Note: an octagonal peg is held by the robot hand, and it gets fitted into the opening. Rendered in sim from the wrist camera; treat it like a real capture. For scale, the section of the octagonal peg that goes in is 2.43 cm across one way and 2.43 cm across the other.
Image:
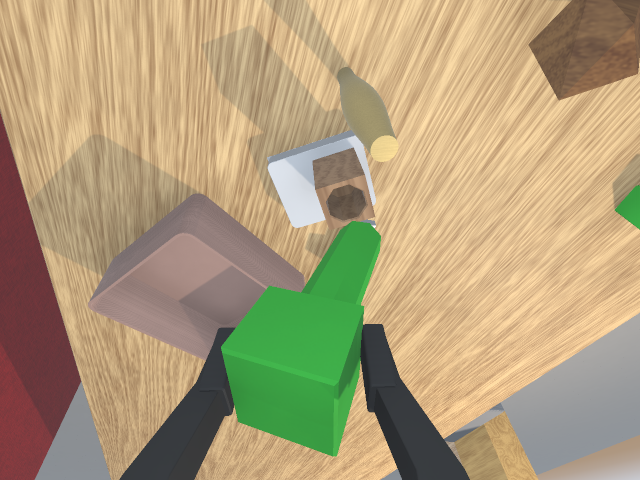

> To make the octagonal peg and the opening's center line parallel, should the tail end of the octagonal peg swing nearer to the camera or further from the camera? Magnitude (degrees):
further, 12 deg
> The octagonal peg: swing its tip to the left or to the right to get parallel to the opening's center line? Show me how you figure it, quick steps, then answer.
Tip at [359, 240]
50 mm back along its center line: [335, 290]
If it were straight, that would be at [377, 302]
The difference has a component of 36.9 px to the left
At about 2.16 px/mm, that's 36.9 / 2.16 = 17.1 mm
Its tail end leans asin(17.1 / 50) = 20° that way, so its tip points to the right
Final answer: left
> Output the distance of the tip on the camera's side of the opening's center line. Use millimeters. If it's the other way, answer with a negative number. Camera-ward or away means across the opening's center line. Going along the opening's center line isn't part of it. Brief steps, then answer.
Tip at [359, 240], opening at [346, 203]
Gap along the axis ≈ 48.6 mm
Pushed straight in, it lands at [349, 201]
Its miss has a component of 2.0 px nearer to the camera
Scale that way ≈ 1.22 px/mm
Offset = 2.0 / 1.22 = 1.6 mm
Final answer: 1.6
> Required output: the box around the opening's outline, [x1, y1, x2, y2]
[326, 185, 366, 220]
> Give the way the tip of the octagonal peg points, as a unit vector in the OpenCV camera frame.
[0.33, -0.47, 0.82]
